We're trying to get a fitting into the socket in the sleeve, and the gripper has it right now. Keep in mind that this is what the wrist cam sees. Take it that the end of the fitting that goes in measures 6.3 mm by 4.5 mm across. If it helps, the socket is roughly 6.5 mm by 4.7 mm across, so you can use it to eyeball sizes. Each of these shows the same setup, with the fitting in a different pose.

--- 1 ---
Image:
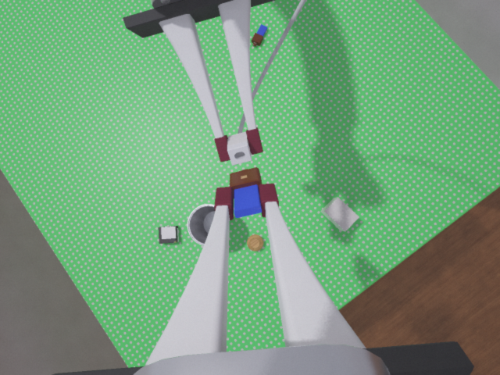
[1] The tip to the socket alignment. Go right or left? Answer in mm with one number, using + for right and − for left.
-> -2.7
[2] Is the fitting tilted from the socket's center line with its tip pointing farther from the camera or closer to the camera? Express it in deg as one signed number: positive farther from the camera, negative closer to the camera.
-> 0.0
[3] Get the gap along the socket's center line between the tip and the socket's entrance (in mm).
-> 18.0 mm

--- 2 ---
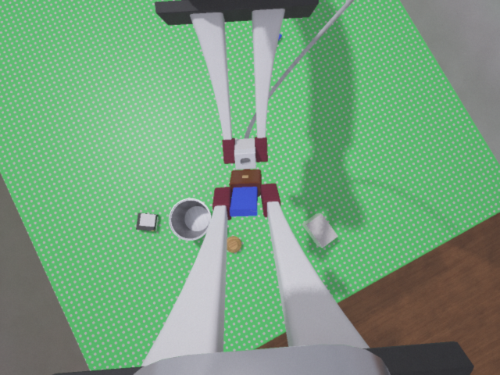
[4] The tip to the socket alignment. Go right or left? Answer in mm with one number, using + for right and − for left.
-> -0.8
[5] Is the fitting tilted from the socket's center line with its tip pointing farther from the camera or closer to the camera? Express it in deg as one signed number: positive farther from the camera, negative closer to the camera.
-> -0.8
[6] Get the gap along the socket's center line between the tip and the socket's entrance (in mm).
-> 16.7 mm
